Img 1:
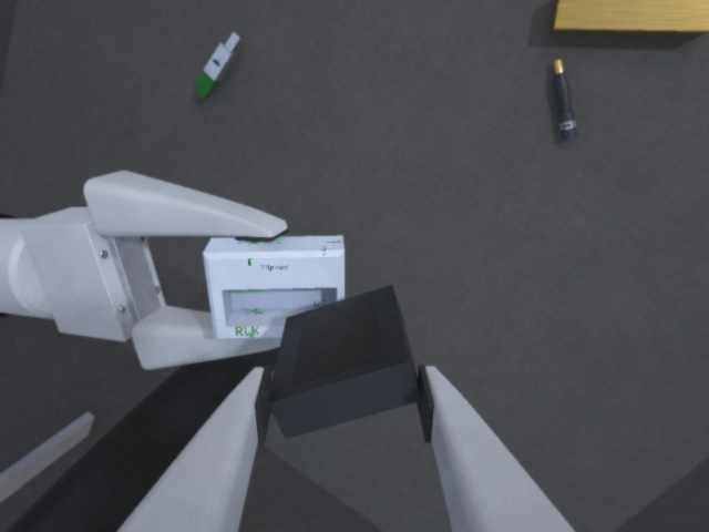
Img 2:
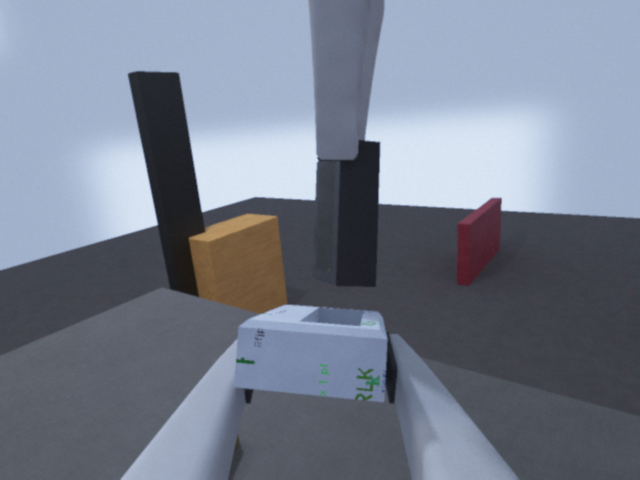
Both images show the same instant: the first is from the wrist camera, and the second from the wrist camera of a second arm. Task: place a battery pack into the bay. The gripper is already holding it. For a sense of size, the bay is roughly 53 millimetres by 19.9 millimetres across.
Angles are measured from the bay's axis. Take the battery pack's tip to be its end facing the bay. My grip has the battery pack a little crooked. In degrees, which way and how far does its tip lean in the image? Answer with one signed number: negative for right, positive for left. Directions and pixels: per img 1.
-3°
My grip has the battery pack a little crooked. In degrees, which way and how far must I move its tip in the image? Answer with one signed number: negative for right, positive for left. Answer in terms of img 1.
3°
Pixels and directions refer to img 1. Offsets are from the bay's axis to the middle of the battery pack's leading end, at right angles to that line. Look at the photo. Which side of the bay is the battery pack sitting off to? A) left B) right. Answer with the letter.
B
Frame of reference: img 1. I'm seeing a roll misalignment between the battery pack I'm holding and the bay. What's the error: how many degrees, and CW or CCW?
19° CCW
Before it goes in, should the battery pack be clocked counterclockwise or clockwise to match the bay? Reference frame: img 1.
clockwise
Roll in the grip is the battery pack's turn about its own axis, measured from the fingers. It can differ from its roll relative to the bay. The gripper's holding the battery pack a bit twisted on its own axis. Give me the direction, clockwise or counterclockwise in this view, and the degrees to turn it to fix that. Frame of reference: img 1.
Clockwise, 19°
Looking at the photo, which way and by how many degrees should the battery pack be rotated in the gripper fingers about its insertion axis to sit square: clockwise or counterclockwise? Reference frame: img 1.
clockwise, 19°
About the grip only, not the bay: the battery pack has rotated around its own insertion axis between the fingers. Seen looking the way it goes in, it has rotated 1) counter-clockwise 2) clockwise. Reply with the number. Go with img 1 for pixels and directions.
1
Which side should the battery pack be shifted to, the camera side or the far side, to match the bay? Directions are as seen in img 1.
The far side, 3 mm.
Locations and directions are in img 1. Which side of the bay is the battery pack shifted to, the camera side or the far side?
The camera side, 3 mm.
